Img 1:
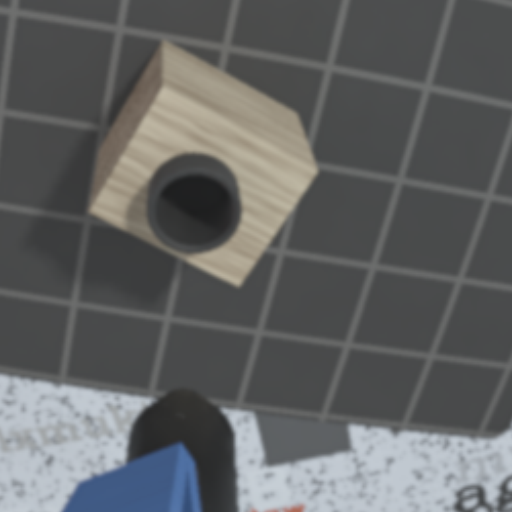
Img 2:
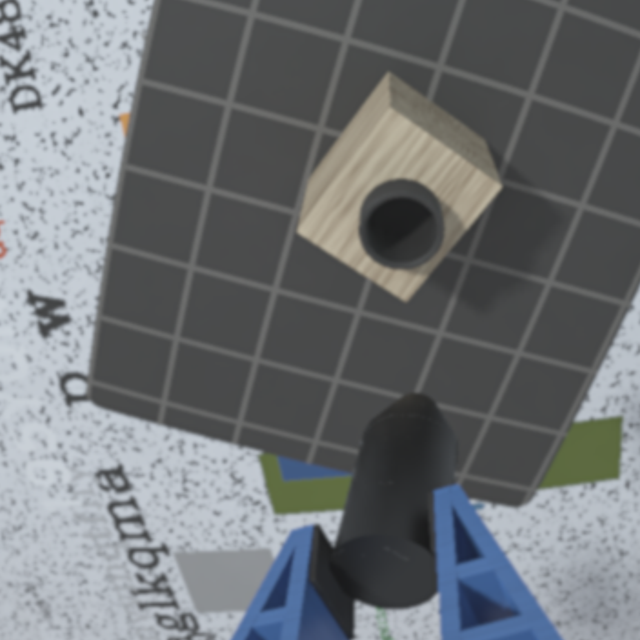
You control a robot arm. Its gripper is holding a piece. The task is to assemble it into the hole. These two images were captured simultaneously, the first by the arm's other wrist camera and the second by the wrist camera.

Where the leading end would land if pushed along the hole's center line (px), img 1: (178, 218)
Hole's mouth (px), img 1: (194, 212)
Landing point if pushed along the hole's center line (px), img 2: (406, 245)
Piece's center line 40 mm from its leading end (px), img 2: (392, 541)
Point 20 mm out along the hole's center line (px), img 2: (403, 260)
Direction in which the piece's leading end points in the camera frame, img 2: [0.15, -0.44, 0.88]
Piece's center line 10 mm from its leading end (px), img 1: (182, 436)
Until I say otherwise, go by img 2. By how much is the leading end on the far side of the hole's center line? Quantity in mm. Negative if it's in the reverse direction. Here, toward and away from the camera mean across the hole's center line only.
4.8
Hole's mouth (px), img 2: (401, 232)
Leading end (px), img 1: (183, 410)
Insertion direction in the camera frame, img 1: [0.00, -0.43, 0.90]
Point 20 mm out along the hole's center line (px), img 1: (196, 246)
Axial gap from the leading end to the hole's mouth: 86.2 mm
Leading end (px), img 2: (416, 411)
